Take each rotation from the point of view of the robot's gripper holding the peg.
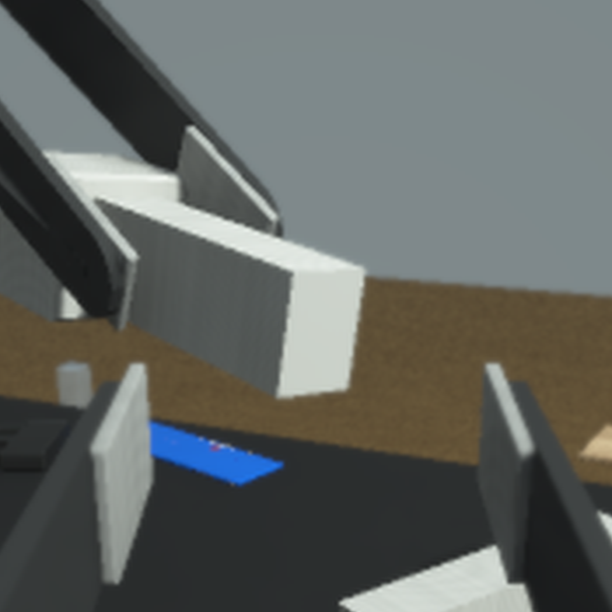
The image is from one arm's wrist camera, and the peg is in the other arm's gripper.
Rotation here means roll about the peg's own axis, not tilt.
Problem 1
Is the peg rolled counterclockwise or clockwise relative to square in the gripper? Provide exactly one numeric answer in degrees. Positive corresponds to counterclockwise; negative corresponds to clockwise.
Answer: 13
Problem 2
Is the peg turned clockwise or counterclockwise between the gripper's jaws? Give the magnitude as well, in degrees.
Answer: Counterclockwise, 13 degrees
